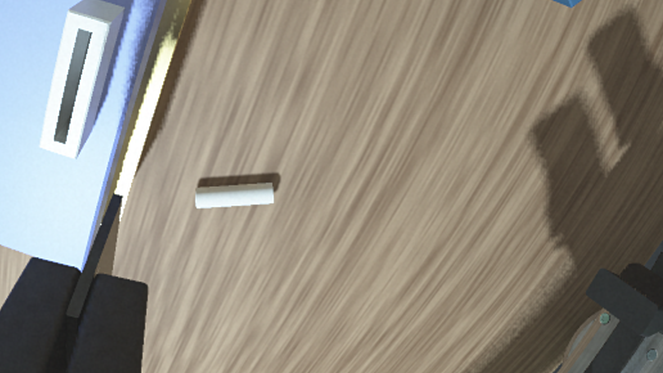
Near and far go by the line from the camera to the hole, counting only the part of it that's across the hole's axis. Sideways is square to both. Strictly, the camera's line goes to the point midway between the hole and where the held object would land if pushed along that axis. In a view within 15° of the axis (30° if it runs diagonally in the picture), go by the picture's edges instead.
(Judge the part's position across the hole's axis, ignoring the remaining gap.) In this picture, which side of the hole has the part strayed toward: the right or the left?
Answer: It has strayed toward the right.
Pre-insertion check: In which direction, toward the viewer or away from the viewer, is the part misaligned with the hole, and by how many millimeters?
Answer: Away from the viewer, 25.4 mm
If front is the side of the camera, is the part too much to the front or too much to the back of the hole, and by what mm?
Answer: Too much to the back, 25.4 mm.
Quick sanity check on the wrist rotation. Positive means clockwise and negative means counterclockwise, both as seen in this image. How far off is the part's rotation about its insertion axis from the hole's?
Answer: -6°
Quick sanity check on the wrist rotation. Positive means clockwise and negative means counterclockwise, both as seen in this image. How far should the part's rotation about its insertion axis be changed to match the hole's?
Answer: 6°
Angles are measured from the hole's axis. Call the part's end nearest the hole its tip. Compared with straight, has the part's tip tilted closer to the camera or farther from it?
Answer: Closer to the camera.
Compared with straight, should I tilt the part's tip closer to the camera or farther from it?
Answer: Farther from the camera.
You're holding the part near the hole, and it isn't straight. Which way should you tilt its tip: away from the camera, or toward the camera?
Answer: away
